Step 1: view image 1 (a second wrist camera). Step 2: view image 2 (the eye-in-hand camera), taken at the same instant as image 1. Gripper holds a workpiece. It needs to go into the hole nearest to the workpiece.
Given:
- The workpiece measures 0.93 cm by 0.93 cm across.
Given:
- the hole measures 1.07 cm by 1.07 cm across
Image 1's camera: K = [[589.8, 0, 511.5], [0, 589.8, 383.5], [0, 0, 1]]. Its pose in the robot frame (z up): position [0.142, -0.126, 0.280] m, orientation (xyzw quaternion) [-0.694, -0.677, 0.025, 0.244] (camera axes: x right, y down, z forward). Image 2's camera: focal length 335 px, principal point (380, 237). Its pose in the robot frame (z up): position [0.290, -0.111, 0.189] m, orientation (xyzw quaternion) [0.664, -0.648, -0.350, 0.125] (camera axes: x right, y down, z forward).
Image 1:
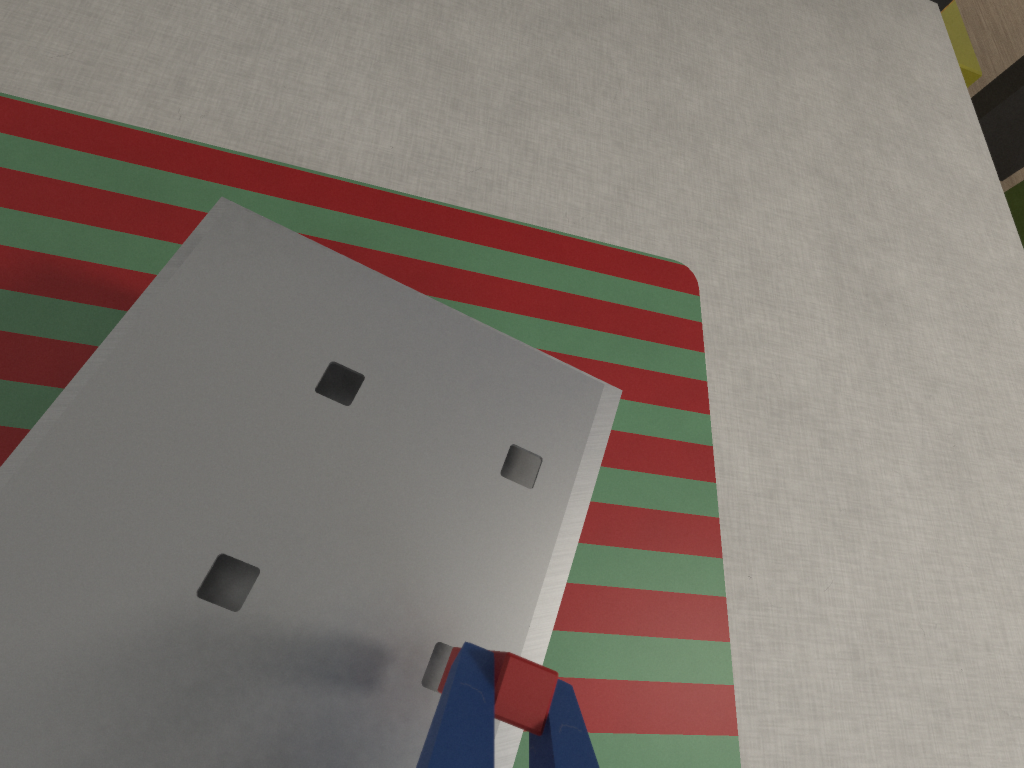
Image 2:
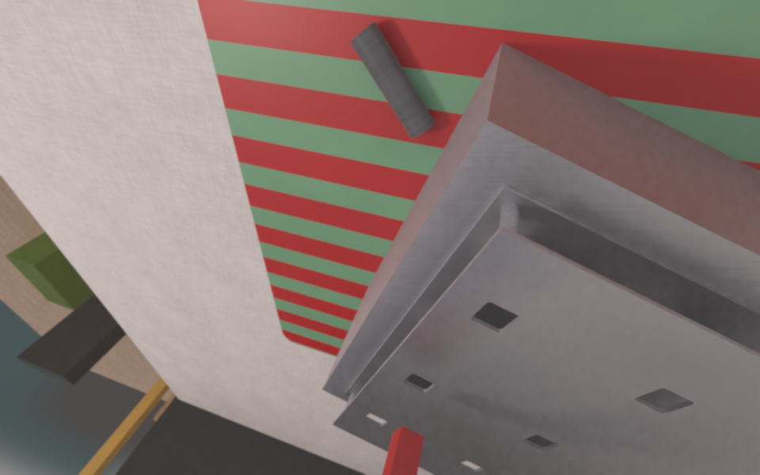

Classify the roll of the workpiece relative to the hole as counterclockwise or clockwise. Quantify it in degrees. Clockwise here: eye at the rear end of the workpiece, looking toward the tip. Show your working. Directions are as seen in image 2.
Across its tip, its midline runs from (398, 428) to (418, 438)
Matched to the hole, that would run from (398, 428) to (418, 438)
So it's rolled about 0°
Answer: 0°
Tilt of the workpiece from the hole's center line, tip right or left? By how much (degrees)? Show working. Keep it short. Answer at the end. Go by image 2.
Tip at (408, 433)
10 mm back along its center line: (401, 463)
If it were straight, that would be at (401, 463)
The difference has a component of 0.0 px right
At about 2.92 px/mm, that's 0.0 / 2.92 = 0.0 mm
Its rear end leans asin(0.0 / 10) = 0° that way
Answer: 0°
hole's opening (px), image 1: (448, 670)
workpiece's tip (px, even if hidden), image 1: (464, 676)
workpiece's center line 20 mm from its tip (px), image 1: (487, 682)
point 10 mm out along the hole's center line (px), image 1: (456, 672)
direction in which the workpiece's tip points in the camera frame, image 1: [-0.29, 0.37, 0.88]
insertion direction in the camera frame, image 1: [-0.30, 0.37, 0.88]
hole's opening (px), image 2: (418, 383)
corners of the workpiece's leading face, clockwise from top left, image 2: (394, 431), (402, 425), (422, 435), (414, 440)
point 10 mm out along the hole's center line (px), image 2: (413, 406)
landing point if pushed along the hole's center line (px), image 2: (420, 383)
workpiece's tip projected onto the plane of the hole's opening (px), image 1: (446, 671)
